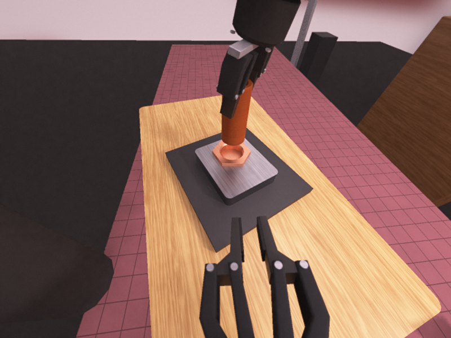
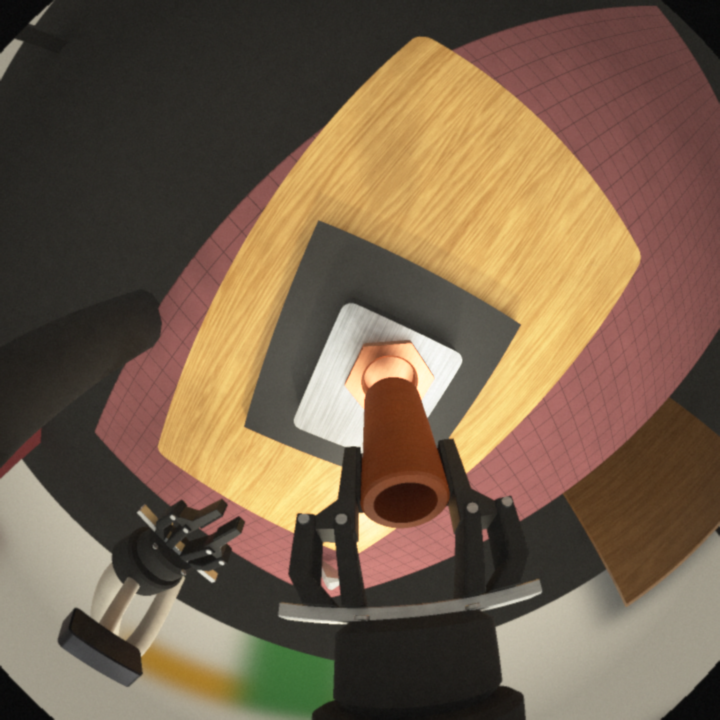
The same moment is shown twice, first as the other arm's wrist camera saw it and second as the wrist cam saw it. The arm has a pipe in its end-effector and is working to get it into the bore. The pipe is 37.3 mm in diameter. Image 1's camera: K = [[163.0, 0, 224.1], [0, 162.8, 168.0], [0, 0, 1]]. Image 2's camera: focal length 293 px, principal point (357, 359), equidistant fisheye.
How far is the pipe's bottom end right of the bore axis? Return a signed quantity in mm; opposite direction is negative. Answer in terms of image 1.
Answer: 0.2
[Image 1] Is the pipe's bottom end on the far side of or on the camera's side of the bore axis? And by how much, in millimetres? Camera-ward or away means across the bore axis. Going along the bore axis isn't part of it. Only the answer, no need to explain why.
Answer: camera's side, 0.4 mm
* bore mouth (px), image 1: (231, 150)
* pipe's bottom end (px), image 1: (232, 137)
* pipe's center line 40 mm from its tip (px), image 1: (234, 115)
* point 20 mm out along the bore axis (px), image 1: (232, 142)
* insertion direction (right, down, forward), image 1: [-0.03, 0.64, 0.77]
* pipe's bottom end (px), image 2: (392, 402)
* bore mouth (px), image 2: (389, 382)
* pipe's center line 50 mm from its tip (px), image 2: (399, 451)
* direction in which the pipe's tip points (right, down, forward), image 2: [0.03, -0.37, 0.93]
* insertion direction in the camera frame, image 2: [0.03, -0.37, 0.93]
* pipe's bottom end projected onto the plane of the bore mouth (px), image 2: (389, 382)
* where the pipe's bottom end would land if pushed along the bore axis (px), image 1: (231, 150)
